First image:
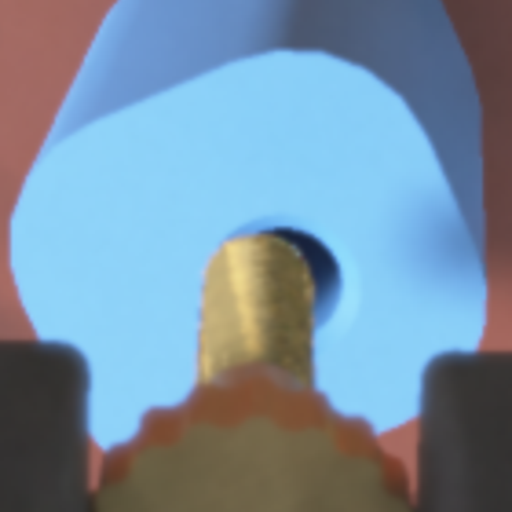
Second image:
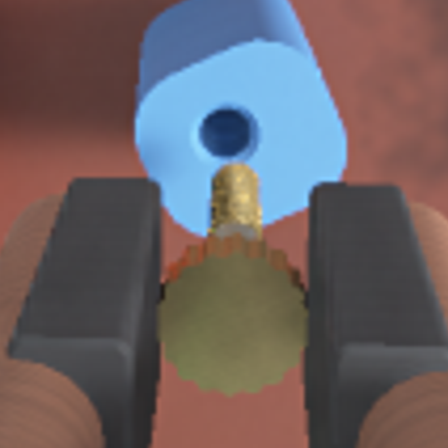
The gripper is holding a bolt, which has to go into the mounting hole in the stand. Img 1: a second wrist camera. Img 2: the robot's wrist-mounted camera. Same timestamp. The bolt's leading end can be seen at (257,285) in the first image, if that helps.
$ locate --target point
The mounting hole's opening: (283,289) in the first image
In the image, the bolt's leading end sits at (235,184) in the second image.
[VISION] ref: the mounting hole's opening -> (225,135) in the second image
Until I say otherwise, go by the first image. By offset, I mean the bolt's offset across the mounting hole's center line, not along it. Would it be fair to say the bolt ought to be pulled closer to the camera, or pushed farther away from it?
pushed

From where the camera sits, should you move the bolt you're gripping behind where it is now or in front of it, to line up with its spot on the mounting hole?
Behind

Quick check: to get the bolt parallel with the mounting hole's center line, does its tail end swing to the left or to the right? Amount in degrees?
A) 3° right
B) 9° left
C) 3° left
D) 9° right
C

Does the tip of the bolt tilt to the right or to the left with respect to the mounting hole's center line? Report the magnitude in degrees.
left, 3°
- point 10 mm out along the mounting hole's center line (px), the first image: (273,346)
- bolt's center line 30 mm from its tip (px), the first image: (252,492)
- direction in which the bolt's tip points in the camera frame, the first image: [0.02, -0.28, 0.96]
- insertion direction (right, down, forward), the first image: [0.07, -0.28, 0.96]
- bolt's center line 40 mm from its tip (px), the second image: (232,324)
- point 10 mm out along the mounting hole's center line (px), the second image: (228,160)
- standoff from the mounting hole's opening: 9 mm
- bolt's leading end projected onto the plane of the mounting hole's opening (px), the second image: (232,159)
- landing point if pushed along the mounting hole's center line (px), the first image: (267,234)
